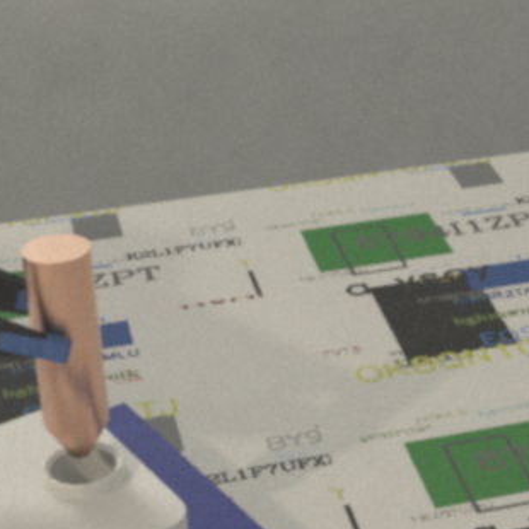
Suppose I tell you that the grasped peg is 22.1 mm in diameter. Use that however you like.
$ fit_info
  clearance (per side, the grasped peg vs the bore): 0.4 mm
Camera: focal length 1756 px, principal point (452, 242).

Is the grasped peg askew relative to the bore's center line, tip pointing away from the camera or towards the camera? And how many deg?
2° towards
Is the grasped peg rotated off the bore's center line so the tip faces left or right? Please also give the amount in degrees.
1° left
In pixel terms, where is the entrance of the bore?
(82, 462)
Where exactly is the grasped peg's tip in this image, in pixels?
(80, 452)
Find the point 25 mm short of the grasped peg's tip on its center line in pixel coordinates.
(73, 389)
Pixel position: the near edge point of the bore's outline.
(85, 481)
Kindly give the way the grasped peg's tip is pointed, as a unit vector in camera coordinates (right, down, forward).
[0.01, 0.91, 0.43]
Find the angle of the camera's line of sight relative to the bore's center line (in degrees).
57
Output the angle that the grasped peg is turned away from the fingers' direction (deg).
75
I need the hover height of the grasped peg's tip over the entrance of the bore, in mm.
5
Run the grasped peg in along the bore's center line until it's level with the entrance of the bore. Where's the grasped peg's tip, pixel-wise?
(82, 464)
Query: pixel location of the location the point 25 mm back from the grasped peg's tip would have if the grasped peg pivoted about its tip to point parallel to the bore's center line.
(72, 390)
